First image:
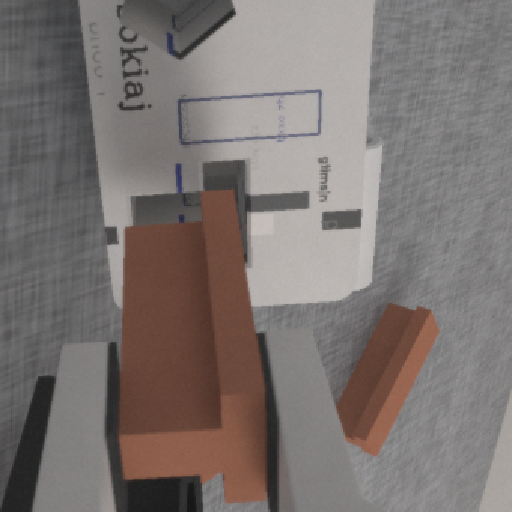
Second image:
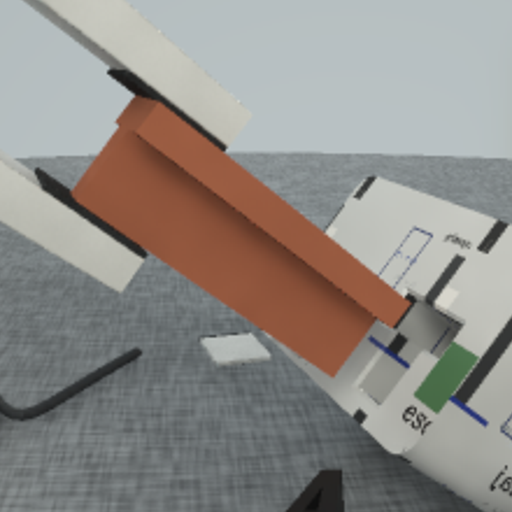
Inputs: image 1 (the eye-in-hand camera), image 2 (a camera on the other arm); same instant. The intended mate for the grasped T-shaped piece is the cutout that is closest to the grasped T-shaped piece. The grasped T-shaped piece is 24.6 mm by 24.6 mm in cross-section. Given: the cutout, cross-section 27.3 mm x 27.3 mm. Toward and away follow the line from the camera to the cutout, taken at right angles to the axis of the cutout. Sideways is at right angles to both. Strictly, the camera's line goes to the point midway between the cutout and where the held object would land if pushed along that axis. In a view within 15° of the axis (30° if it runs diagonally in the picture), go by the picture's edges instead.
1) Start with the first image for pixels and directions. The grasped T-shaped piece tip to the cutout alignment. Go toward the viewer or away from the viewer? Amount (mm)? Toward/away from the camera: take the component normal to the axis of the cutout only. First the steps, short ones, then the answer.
The first image: tip at (180, 242), cutout at (189, 218)
The second image: tip at (355, 329), cutout at (399, 350)
Let g be the gap along the axis, d the offset away from the first image's camera, and s the offset to the right in the first image
s ≈ -2.4 mm
In the first image it looks 5.2 mm out along the axis: 0.47 g + 0.88 d + 0.01 s = 5.2
In the second image it looks 11.5 mm out along the axis: 0.81 g - 0.59 d + 0.02 s = 11.5
Solving: g = 13.4 mm, d = -1.2 mm
=> Away, 1.2 mm
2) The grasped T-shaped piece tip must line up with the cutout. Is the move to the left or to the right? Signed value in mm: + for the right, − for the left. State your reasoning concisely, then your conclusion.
Tip at (180, 242), cutout at (189, 218)
Gap along the axis ≈ 13.4 mm
Pushed straight in, it lands at (179, 214)
Its miss has a component of 10.3 px to the left
Scale that way ≈ 4.22 px/mm
Offset = 10.3 / 4.22 = 2.4 mm
=> 2.4
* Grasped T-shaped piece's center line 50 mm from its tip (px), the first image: (188, 374)
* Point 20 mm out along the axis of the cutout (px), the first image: (193, 261)
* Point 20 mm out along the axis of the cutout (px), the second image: (344, 308)
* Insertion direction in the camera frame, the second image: [0.68, 0.49, 0.55]
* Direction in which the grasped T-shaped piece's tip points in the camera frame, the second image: [0.68, 0.49, 0.55]
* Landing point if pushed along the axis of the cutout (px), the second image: (391, 356)
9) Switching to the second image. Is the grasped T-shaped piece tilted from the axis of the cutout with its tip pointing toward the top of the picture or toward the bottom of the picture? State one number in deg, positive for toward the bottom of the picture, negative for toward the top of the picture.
0
